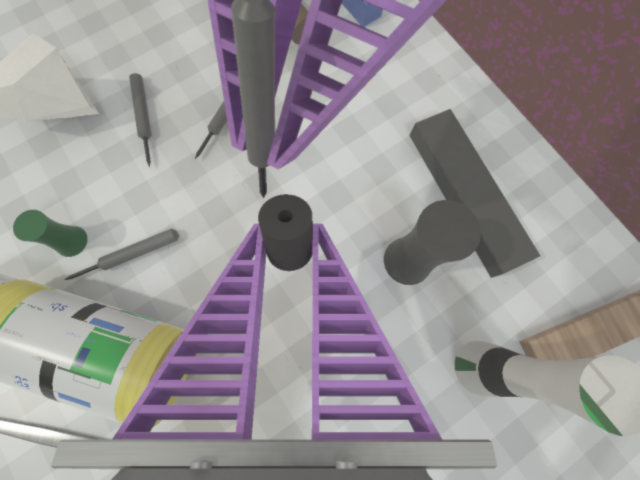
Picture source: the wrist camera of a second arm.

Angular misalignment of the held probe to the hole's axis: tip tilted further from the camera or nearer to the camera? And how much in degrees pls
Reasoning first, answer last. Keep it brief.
If it were straight, the held probe would be seen about 37° from end-on
It's seen about 33° from end-on
Its back end leans 37 - 33 = 4° nearer to the camera, so its tip points further from the camera
=> Further, 4°

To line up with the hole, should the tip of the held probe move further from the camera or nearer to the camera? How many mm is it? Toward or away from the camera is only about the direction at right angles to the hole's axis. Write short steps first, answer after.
Tip at (263, 198), hole at (285, 216)
Gap along the axis ≈ 1.0 mm
Pushed straight in, it lands at (264, 199)
Its miss has a component of 19.7 px further from the camera
Scale that way ≈ 2.53 px/mm
Offset = 19.7 / 2.53 = 7.8 mm
=> Nearer, 7.8 mm
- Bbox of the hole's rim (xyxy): [277, 209, 292, 222]
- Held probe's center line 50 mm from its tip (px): (256, 63)
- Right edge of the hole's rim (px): (292, 215)
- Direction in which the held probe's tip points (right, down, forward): [-0.10, 0.43, 0.90]
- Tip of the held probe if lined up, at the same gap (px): (285, 214)
